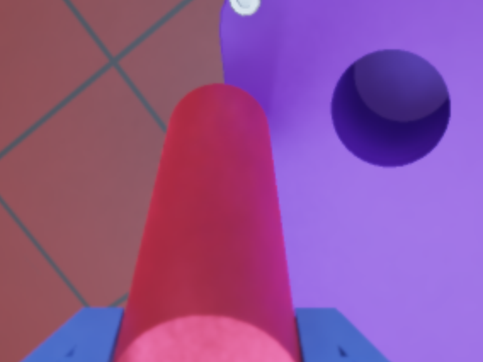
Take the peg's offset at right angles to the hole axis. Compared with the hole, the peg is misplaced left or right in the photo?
Left

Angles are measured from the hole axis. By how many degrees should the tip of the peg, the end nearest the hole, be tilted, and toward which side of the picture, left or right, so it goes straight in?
13° to the right

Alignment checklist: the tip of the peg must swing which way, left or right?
right

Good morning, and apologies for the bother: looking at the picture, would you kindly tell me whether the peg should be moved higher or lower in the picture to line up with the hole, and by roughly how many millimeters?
Higher, by 3.5 mm

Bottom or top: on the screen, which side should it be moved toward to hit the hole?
top

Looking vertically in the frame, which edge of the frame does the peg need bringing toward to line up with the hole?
The top edge
